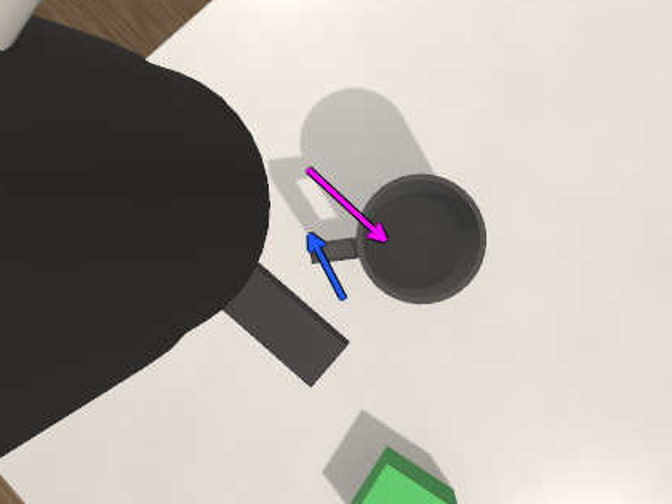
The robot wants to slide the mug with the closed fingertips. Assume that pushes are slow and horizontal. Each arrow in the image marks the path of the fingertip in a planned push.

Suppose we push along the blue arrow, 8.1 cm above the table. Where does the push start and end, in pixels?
From [342, 297] to [310, 236]

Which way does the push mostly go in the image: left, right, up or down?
up

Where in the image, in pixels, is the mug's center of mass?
[407, 242]

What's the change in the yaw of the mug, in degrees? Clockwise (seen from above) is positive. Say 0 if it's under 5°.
22
